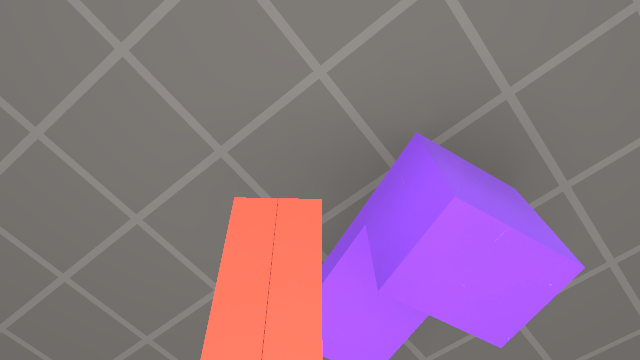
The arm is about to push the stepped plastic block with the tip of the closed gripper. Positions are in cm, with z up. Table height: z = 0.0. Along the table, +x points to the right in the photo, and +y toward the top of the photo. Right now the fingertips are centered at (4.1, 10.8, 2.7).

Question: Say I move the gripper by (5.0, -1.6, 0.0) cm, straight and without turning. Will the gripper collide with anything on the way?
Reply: Yes.
